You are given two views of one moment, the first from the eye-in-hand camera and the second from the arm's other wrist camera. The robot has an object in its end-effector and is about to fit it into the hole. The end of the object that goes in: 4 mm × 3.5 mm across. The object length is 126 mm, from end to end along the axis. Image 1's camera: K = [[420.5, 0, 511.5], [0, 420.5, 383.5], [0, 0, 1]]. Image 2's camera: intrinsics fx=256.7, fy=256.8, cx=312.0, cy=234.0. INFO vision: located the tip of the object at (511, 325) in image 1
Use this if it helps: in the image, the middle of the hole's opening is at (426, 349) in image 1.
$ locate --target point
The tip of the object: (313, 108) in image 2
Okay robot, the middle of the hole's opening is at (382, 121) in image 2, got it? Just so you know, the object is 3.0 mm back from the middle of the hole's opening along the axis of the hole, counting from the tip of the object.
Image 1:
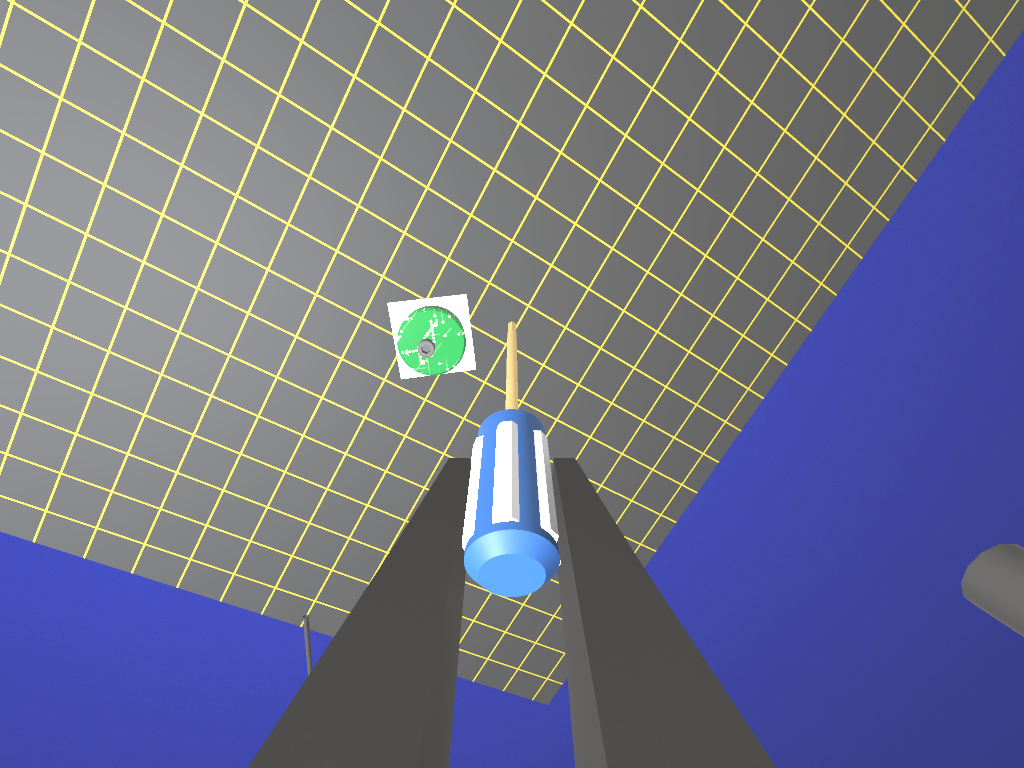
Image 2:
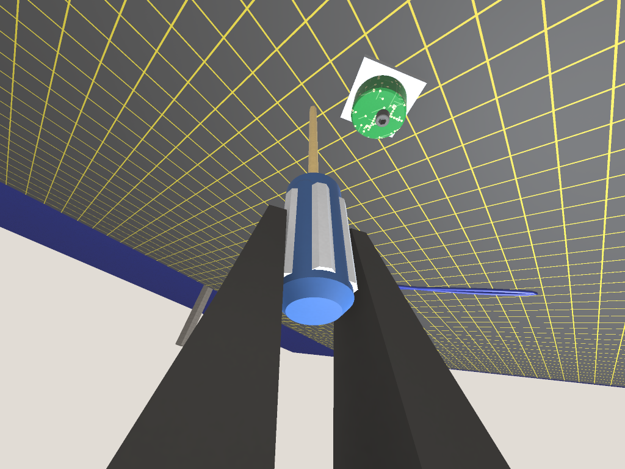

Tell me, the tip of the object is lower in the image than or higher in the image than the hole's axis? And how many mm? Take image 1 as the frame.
10.5 mm higher
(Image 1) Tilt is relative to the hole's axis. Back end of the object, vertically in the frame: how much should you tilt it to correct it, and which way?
15°, up
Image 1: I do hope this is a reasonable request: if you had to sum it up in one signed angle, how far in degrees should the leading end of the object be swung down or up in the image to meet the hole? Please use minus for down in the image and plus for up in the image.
-15°
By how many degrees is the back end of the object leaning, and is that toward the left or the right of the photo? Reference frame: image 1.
8°, toward the left.
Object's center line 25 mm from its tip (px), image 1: (511, 349)
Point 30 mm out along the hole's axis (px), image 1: (421, 363)
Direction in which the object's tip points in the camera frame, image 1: [0.00, -0.50, 0.86]
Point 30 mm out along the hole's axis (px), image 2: (378, 155)
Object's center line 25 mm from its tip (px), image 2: (313, 127)
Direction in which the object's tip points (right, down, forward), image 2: [0.00, -0.71, 0.70]
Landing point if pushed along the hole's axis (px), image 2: (314, 106)
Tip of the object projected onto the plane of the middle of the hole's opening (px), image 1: (511, 324)
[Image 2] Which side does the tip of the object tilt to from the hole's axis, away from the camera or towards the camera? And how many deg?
13° away
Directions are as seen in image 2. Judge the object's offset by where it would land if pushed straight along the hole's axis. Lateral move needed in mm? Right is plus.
40.2 mm
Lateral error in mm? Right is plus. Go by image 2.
-40.2 mm
